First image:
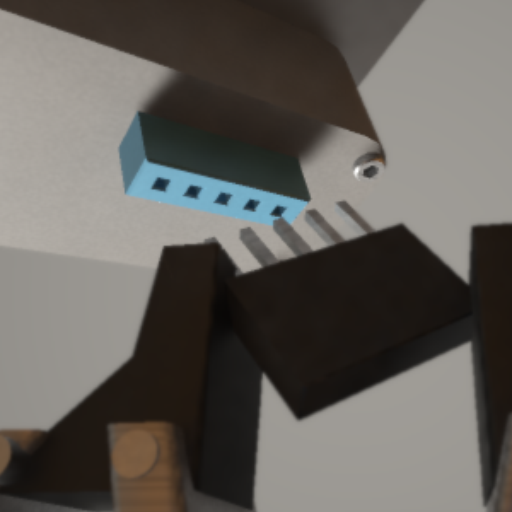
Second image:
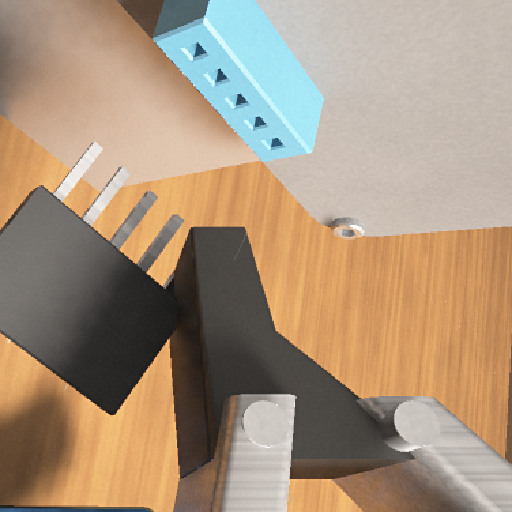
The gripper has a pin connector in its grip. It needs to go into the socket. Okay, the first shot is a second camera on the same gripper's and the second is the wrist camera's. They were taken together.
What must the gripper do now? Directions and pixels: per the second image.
Swing the pin connector's back end 20° right and 5° to the near side, pivoting on its leading end. Turn it 22° clockwise, as seen from its back end. Shift the pin connector 7.6 mm right and 6.6 mm to the near side. Then slide it straight in.
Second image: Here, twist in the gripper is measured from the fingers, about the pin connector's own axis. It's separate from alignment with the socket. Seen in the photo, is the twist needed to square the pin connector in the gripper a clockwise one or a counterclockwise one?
It's a counterclockwise twist.
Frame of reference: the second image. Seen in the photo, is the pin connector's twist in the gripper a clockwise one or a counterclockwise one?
It's a clockwise twist.
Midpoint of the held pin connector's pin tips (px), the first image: (278, 223)
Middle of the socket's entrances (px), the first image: (224, 199)
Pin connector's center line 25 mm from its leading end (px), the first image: (386, 344)
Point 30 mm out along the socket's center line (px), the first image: (266, 368)
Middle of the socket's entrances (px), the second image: (237, 101)
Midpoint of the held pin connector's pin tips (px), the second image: (152, 194)
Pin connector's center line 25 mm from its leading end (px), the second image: (44, 338)
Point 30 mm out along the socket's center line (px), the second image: (182, 308)
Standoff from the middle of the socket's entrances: 13.0 mm
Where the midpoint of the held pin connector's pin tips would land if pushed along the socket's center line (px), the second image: (175, 117)
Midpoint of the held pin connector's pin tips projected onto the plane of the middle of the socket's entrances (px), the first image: (258, 154)
